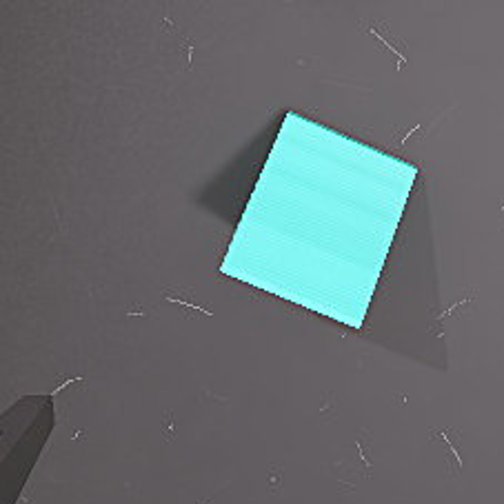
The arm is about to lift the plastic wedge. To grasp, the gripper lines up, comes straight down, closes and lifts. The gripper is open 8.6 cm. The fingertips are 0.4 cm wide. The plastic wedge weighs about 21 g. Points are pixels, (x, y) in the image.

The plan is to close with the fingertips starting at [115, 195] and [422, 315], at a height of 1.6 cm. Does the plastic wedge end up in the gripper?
Yes
